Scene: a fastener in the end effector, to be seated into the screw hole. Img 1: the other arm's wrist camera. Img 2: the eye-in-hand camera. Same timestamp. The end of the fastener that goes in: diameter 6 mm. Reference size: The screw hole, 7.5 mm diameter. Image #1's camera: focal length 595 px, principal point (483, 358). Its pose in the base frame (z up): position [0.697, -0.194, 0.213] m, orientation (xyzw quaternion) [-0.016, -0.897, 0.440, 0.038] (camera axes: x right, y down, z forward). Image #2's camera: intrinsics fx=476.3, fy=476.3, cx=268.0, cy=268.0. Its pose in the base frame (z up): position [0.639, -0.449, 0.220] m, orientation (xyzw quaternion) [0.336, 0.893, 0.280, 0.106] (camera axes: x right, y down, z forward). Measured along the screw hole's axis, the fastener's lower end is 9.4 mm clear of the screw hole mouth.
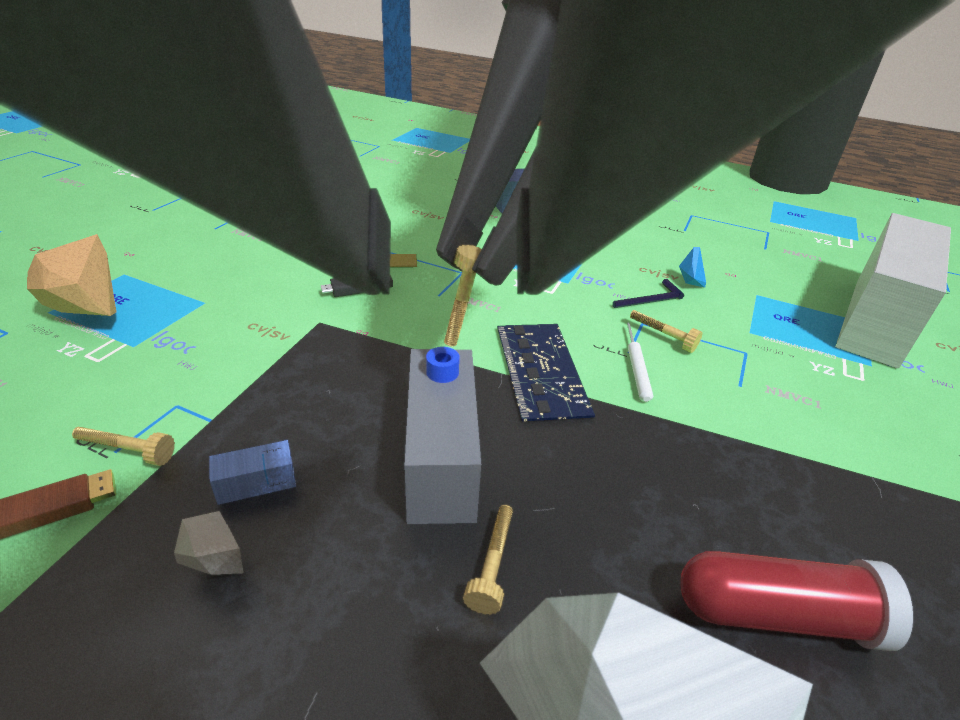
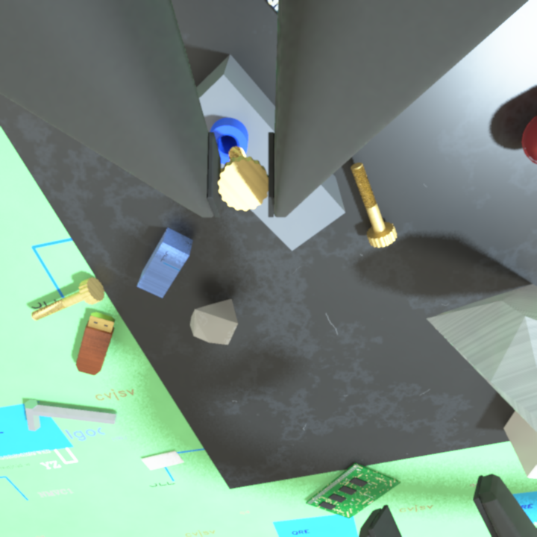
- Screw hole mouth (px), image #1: (442, 356)
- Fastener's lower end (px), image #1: (450, 343)
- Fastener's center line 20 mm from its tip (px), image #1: (460, 304)
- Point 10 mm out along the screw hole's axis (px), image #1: (443, 338)
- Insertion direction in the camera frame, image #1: [-0.05, 0.79, 0.61]
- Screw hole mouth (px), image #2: (227, 145)
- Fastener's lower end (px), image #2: (236, 154)
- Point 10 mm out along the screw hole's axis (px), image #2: (225, 155)
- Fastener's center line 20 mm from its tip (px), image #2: (239, 166)
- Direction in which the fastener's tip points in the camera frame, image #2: [-0.11, -0.41, 0.90]
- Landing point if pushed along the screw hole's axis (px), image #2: (237, 144)
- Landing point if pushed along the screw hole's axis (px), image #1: (449, 359)

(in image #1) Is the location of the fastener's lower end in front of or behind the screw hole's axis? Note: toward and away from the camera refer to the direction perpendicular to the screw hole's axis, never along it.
In front

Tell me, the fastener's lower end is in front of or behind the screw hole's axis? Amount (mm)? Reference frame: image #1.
In front, 2.4 mm

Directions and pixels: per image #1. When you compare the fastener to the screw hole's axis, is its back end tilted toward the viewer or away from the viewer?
Away

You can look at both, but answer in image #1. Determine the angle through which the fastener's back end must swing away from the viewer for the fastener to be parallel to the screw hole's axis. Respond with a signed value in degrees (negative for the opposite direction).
-4

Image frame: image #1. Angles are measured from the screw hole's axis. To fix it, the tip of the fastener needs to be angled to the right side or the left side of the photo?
It needs to be angled to the right side.

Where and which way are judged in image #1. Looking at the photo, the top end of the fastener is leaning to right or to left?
right
